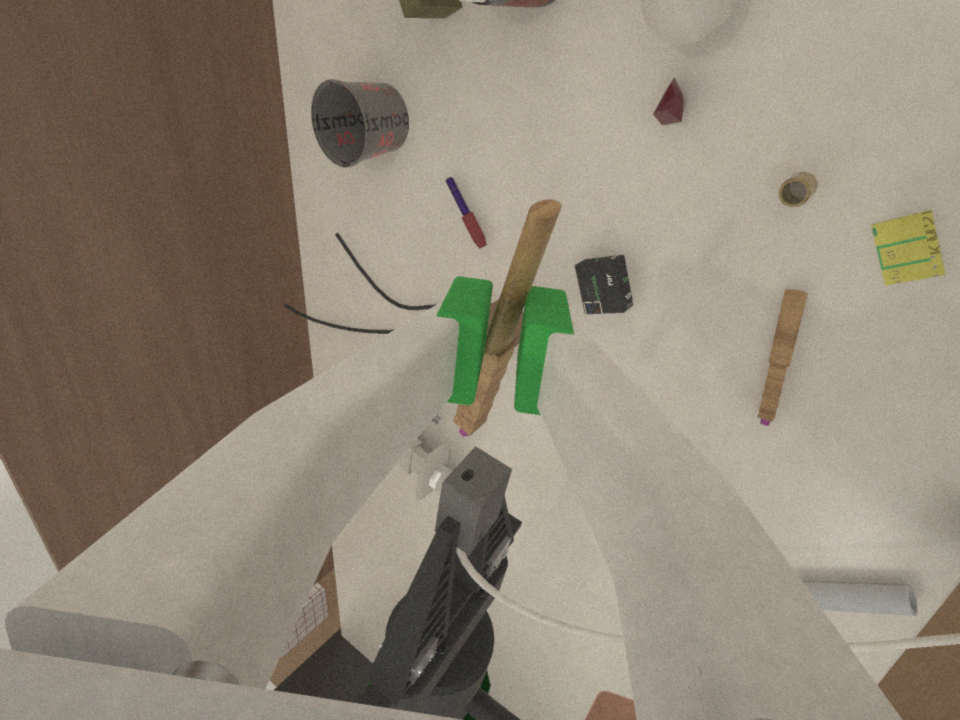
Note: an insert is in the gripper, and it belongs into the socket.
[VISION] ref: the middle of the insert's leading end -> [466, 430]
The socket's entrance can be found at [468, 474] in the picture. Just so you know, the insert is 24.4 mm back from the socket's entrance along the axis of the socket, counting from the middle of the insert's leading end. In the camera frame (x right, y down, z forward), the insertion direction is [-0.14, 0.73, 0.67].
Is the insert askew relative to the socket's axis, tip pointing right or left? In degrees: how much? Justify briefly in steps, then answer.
Tip at [466, 430]
50 mm back along its center line: [504, 324]
If it were straight, that would be at [487, 315]
The difference has a component of 17.5 px right
At about 3.61 px/mm, that's 17.5 / 3.61 = 4.8 mm
Its back end leans asin(4.8 / 50) = 6° that way, so its tip points left
So: 6 degrees left
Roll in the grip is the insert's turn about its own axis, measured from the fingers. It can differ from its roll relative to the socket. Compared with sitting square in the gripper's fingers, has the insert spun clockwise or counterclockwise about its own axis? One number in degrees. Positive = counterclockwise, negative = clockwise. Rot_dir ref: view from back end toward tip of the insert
-31
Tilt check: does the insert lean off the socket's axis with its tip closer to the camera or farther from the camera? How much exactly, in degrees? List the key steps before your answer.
Tip at [466, 430]
50 mm back along its center line: [504, 324]
If it were straight, that would be at [487, 315]
The difference has a component of 5.1 px closer to the camera
At about 2.25 px/mm, that's 5.1 / 2.25 = 2.3 mm
Its back end leans asin(2.3 / 50) = 3° that way, so its tip points farther from the camera
So: 3 degrees farther
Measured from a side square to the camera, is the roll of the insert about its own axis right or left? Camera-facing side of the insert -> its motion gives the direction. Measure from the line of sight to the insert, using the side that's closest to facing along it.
Left
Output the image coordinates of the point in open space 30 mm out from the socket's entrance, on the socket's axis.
[479, 421]
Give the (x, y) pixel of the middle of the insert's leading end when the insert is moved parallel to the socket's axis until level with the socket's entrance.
[458, 473]
